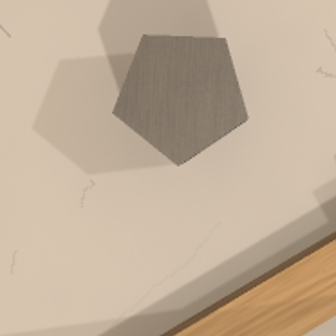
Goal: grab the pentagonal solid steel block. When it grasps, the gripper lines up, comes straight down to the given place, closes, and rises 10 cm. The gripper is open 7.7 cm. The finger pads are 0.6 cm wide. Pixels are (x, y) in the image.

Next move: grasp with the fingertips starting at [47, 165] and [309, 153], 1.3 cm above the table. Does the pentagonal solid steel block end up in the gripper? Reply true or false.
false
